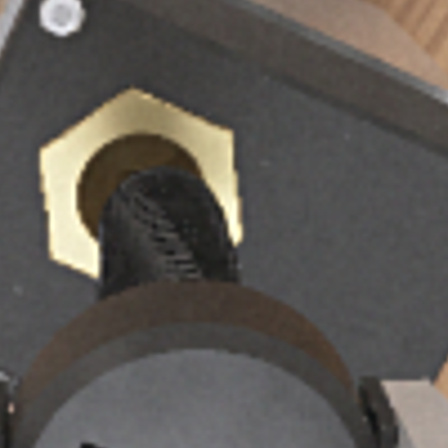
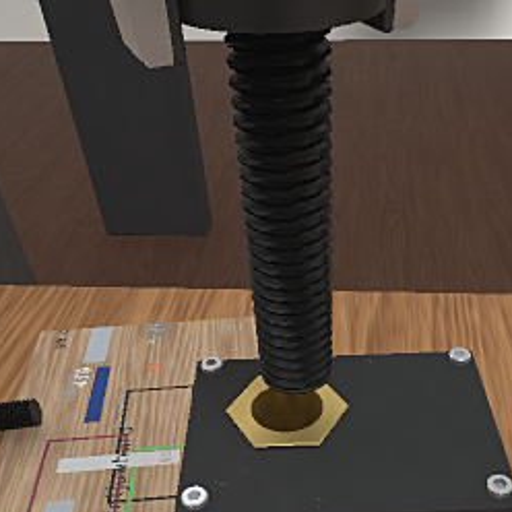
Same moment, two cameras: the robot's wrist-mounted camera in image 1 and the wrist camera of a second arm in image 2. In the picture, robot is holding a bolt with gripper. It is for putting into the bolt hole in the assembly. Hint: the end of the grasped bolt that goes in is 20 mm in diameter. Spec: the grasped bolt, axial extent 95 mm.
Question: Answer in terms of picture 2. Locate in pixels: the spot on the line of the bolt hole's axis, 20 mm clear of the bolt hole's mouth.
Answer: (282, 349)
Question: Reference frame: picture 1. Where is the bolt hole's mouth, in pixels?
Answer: (141, 197)
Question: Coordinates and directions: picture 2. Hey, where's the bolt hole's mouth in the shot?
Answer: (287, 407)
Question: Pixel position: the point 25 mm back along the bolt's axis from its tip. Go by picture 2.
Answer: (292, 290)
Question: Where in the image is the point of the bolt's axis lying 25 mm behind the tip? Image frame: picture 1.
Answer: (168, 280)
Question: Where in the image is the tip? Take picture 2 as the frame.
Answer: (296, 373)
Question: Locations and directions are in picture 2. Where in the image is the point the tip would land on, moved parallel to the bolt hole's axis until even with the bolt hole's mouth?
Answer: (298, 406)
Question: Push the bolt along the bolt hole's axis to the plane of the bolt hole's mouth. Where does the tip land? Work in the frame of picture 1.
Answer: (160, 205)
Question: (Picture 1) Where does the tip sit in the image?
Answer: (162, 226)
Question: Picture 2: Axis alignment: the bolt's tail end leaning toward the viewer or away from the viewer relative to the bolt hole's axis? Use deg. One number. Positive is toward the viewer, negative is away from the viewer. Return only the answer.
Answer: 0
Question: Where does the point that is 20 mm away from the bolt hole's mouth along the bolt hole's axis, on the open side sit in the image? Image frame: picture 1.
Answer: (143, 233)
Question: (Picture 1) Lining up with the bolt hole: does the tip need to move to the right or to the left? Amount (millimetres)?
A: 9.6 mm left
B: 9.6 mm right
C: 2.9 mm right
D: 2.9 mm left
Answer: D
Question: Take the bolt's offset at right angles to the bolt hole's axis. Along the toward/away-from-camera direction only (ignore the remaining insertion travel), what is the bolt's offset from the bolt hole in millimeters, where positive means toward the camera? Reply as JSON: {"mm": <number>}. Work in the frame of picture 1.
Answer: {"mm": -1.6}
